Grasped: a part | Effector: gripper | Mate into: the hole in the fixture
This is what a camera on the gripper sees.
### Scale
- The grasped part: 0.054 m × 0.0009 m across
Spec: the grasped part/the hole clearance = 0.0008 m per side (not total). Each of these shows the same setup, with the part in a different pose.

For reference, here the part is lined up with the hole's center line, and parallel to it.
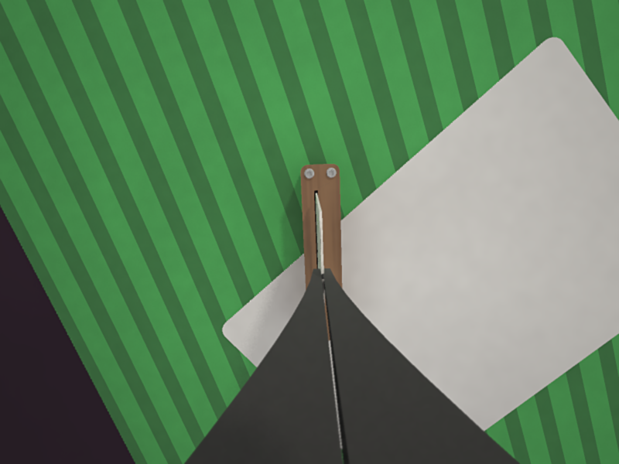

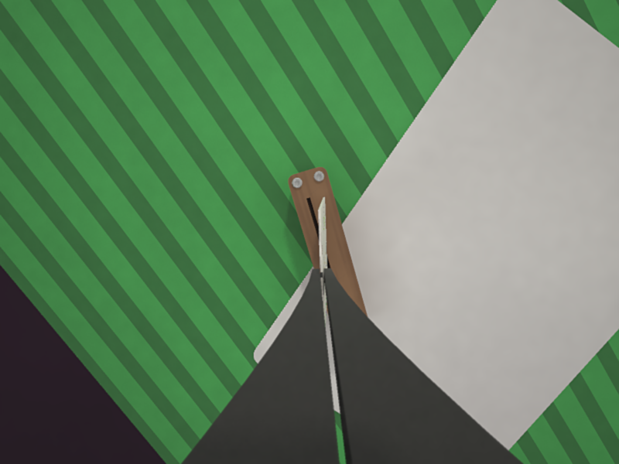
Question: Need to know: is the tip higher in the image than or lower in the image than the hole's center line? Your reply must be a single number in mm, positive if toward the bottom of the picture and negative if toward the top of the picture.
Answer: -0.5
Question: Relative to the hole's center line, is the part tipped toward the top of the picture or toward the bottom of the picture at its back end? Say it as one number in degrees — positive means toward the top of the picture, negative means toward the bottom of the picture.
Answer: 1
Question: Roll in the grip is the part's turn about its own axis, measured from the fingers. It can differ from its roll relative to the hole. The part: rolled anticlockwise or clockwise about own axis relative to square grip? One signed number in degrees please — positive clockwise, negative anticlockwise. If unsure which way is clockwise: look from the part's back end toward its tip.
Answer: 0
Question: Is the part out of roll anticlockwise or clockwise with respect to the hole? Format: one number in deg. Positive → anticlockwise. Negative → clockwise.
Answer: -14
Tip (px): (325, 239)
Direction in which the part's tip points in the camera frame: [0.06, -0.16, 0.99]

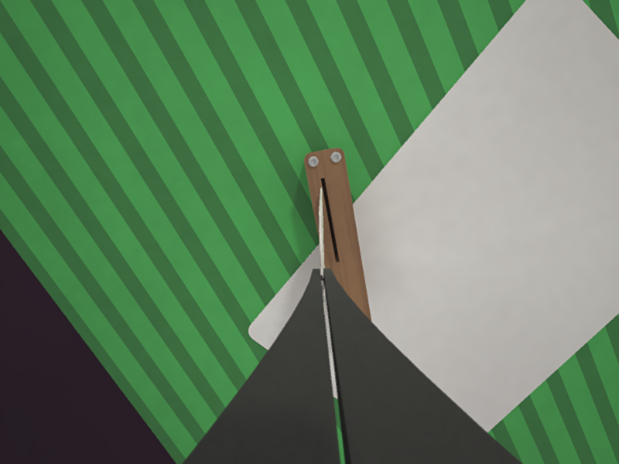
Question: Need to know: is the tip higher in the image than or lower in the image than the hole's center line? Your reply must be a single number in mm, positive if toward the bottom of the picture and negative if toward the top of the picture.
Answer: 5.2
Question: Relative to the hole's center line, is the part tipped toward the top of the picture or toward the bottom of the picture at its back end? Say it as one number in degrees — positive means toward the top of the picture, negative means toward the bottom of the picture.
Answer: -1
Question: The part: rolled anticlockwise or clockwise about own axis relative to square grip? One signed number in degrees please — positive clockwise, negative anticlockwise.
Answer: 0
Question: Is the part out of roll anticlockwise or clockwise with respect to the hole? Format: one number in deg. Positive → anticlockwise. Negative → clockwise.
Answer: -9
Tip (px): (322, 230)
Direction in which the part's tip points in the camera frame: [0.04, -0.24, 0.97]

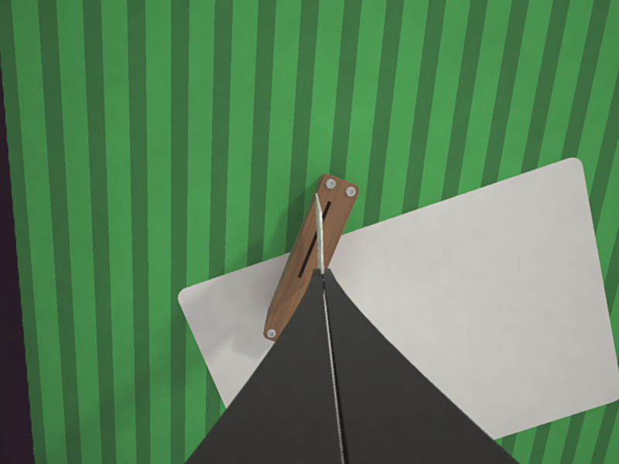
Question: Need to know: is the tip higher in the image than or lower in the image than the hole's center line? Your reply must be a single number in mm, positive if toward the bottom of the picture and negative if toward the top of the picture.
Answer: -5.4
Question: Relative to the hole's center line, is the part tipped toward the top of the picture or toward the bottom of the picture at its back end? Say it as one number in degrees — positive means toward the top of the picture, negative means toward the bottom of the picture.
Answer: 0
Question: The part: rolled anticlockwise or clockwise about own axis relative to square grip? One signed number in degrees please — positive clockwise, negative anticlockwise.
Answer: 0
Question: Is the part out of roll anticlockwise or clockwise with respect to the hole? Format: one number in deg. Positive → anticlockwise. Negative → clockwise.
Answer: 24
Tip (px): (317, 235)
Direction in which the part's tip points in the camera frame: [0.00, -0.19, 0.98]

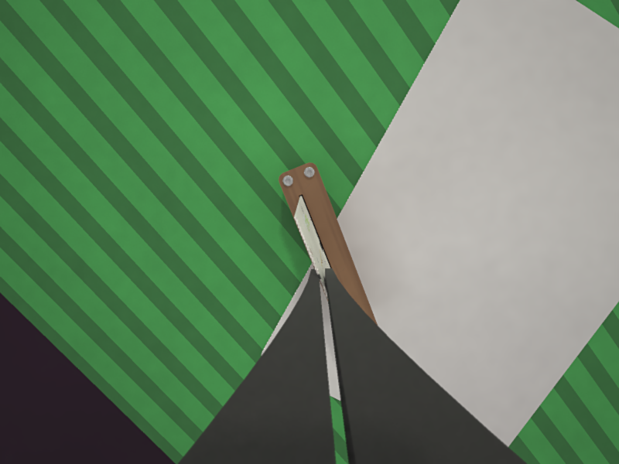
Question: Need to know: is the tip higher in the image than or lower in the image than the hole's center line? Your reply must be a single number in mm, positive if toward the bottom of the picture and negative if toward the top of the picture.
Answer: -0.1
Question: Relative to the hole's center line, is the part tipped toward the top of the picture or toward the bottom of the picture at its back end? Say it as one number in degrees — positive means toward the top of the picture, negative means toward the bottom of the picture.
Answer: 0
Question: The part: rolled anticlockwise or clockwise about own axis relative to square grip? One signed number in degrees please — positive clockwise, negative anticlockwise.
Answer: -19
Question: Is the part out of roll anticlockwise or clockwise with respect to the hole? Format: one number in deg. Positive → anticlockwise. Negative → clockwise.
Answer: 0
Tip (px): (316, 235)
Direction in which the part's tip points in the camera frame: [0.00, -0.19, 0.98]

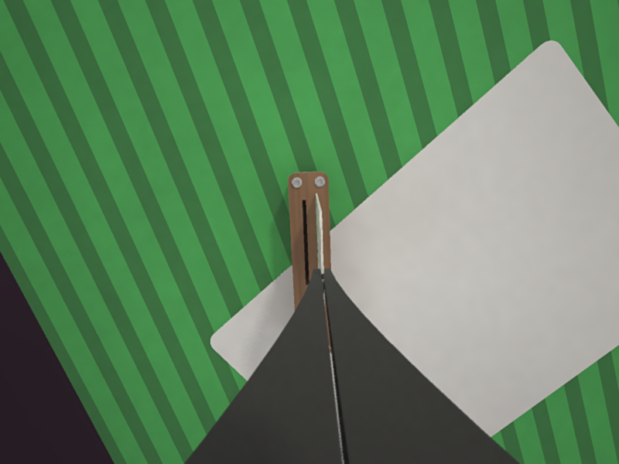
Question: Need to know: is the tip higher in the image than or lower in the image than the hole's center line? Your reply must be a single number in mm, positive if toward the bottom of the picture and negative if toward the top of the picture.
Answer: -5.1
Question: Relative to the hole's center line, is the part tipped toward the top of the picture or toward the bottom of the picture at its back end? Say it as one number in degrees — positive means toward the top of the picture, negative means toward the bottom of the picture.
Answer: 0
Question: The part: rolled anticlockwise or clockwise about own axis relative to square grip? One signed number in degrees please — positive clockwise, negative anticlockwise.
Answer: 0
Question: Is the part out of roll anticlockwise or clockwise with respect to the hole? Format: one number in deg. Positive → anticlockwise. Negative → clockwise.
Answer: 0
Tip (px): (317, 235)
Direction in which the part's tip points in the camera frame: [0.00, -0.19, 0.98]

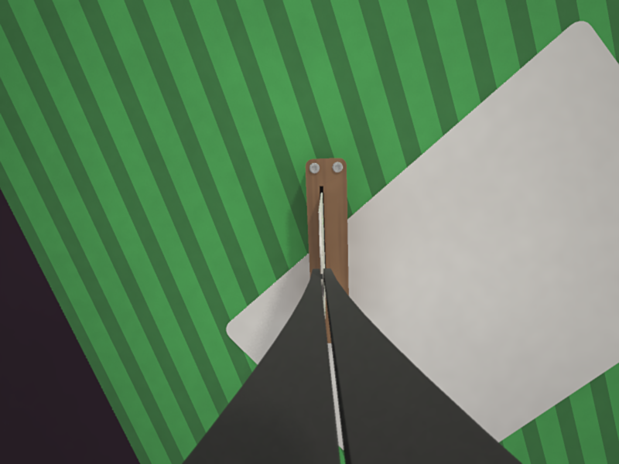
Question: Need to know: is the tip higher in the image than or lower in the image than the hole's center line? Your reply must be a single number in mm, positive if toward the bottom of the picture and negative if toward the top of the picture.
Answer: 3.3
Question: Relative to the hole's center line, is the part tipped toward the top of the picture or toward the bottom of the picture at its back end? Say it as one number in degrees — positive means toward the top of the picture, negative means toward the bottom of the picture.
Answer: 0
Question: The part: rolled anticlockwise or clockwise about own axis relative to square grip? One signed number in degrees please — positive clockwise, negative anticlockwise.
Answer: 0
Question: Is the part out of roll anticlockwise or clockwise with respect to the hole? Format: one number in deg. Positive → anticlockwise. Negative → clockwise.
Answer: 0
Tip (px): (323, 235)
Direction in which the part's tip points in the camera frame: [0.04, -0.20, 0.98]

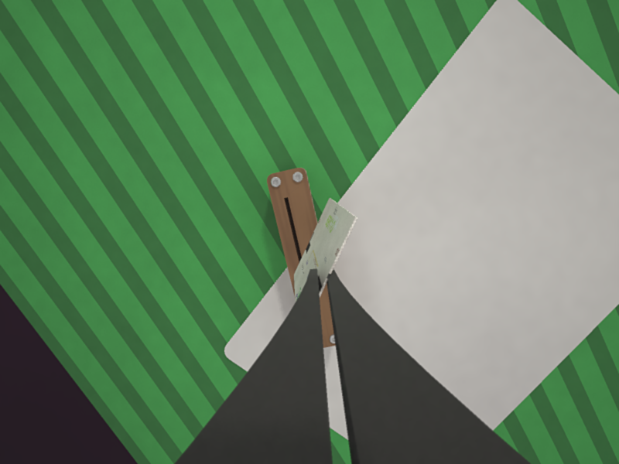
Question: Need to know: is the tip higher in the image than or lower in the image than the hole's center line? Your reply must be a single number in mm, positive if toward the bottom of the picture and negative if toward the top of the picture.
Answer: -2.5
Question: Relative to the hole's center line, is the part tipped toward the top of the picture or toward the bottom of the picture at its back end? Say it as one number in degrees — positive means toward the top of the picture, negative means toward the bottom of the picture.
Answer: 0
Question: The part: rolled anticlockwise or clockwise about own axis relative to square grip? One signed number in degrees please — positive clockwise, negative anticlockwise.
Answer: 27
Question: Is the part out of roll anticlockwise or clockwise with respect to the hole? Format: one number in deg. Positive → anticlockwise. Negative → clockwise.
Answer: -37
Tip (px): (312, 237)
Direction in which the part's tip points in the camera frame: [-0.06, -0.18, 0.98]
